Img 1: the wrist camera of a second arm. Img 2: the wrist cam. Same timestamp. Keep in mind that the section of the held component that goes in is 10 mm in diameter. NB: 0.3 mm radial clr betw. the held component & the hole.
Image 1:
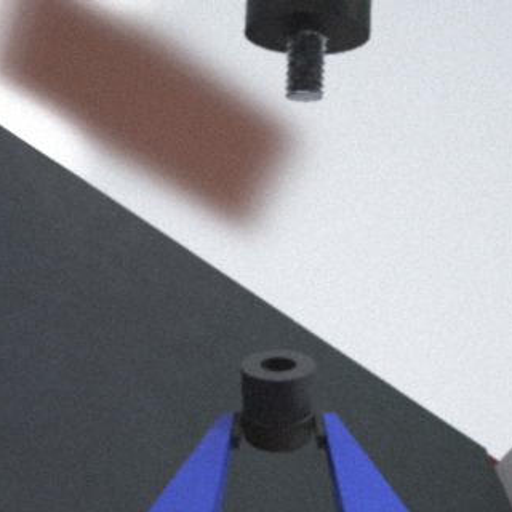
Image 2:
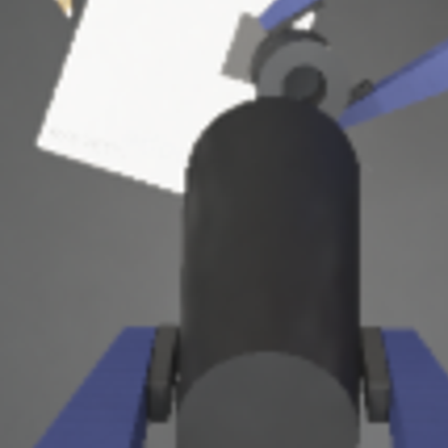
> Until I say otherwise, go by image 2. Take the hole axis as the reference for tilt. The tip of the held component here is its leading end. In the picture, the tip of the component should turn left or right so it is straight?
left

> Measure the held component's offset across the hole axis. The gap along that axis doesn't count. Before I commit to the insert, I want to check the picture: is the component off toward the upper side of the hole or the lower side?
It's off toward the lower side in the picture.

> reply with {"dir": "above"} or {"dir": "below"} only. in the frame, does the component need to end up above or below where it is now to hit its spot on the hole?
{"dir": "above"}

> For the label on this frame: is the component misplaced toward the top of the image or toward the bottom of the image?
Bottom

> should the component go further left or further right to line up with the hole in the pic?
further right

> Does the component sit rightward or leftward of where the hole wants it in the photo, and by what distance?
Leftward, 14 mm
